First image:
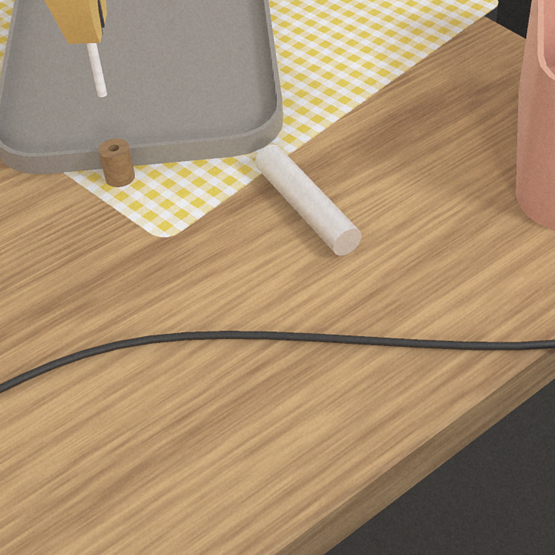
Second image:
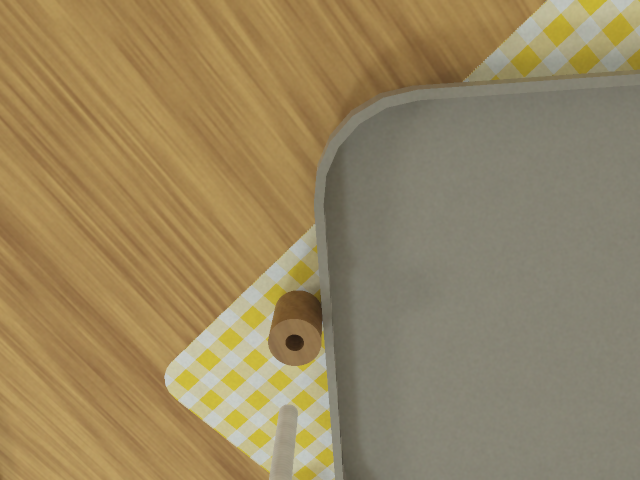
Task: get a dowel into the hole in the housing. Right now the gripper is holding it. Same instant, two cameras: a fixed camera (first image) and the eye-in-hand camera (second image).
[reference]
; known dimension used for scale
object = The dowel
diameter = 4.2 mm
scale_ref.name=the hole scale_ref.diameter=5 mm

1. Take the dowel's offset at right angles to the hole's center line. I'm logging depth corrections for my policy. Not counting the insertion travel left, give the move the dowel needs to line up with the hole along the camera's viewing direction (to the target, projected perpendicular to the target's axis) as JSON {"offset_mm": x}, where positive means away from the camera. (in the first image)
{"offset_mm": -0.6}

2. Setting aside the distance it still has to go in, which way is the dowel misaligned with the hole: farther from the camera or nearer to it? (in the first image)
Farther

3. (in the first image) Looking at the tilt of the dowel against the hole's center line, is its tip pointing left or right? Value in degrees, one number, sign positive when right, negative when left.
0

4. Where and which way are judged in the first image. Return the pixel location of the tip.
(102, 94)

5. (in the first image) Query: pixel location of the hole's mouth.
(113, 148)

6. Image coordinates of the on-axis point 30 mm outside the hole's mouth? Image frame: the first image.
(102, 95)

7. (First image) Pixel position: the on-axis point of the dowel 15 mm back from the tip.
(96, 65)

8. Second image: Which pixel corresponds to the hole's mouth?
(294, 342)

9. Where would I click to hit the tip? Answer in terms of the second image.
(288, 412)

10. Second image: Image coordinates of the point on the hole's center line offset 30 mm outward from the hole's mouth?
(285, 412)

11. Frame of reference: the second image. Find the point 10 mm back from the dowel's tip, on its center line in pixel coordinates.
(284, 443)

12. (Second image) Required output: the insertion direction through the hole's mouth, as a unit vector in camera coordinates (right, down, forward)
[0.02, -0.34, 0.94]

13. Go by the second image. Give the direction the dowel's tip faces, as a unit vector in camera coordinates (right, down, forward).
[0.02, -0.34, 0.94]

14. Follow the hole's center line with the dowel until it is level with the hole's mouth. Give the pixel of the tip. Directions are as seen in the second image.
(296, 342)

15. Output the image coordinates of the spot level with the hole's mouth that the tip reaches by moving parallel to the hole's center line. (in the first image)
(113, 147)

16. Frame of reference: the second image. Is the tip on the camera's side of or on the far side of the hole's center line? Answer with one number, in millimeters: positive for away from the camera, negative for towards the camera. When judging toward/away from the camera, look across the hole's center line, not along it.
-0.1
